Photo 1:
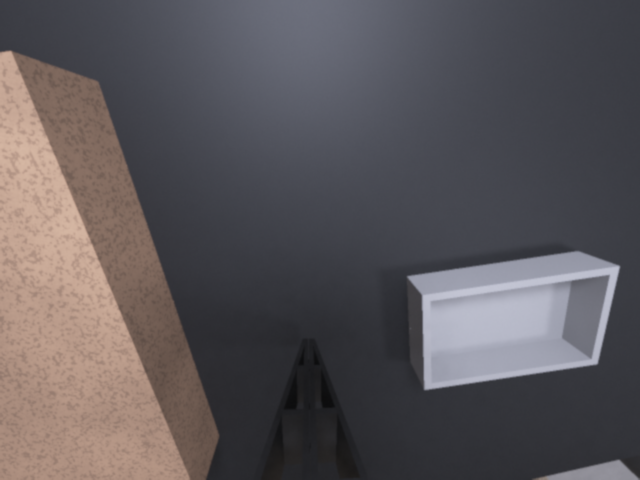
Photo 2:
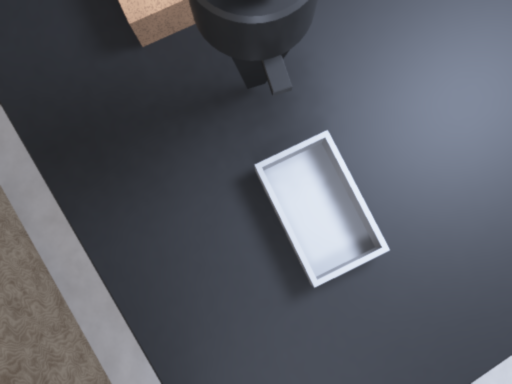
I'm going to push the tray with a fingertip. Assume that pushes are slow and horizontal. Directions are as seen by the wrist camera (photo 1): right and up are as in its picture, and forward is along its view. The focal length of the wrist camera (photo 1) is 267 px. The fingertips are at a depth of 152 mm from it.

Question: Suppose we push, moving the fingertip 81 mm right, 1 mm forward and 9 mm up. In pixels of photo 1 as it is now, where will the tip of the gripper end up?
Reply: (450, 332)

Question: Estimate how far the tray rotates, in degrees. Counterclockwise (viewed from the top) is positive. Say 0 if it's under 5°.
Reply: 0
